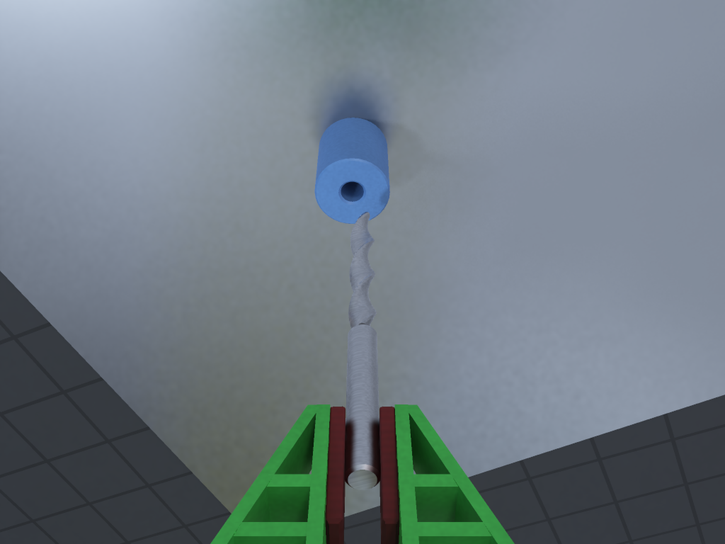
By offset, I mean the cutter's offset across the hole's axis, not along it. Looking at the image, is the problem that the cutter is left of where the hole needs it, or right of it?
It's right of it.
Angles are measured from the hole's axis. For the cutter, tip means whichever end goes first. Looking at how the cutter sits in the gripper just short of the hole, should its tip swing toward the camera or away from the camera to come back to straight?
Its tip should swing 2.9° toward the camera.
